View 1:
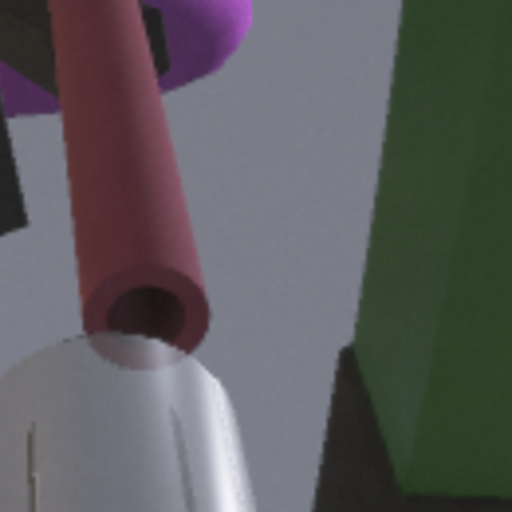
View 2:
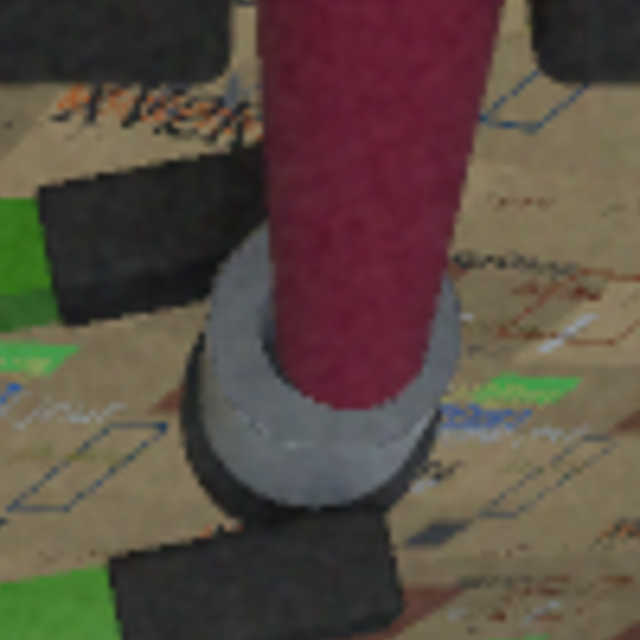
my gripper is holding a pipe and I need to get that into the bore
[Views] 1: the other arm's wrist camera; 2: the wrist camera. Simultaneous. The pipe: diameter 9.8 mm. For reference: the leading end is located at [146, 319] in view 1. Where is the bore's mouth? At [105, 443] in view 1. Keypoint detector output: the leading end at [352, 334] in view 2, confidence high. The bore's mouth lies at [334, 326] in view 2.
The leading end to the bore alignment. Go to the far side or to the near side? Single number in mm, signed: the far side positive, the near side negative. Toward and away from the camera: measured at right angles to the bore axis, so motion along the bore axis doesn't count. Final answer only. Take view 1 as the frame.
0.2

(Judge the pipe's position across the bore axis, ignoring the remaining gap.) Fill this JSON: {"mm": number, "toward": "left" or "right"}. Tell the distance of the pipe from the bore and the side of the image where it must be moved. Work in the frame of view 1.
{"mm": 4.1, "toward": "left"}

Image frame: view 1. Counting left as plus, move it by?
4.1 mm

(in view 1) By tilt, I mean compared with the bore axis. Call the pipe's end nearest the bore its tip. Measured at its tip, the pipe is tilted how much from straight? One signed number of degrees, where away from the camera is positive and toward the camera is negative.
+3°

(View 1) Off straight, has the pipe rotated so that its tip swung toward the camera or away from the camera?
Away from the camera
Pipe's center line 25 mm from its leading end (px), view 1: [121, 168]
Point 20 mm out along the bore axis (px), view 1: [90, 300]
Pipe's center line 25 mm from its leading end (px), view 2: [360, 235]
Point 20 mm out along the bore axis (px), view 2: [357, 255]
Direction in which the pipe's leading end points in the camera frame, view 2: [0.05, 0.34, 0.94]
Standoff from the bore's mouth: 15.7 mm
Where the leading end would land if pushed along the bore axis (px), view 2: [334, 383]
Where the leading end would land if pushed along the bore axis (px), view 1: [164, 433]
